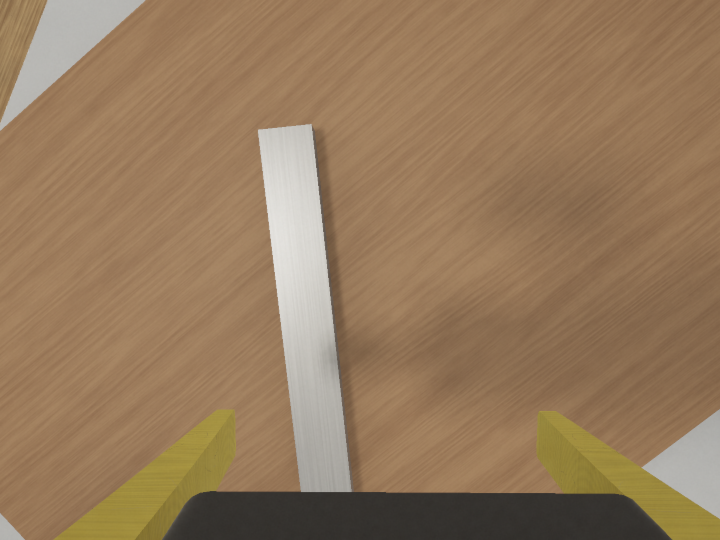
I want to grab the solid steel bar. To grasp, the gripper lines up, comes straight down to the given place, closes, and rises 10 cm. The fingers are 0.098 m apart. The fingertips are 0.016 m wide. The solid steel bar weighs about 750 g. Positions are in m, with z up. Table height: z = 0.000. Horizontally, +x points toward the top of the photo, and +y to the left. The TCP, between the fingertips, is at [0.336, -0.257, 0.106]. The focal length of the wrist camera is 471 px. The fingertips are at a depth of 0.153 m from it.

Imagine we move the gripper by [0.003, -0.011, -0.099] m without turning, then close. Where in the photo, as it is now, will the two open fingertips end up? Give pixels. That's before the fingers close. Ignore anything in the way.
[305, 345] and [488, 346]

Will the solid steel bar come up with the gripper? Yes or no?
No
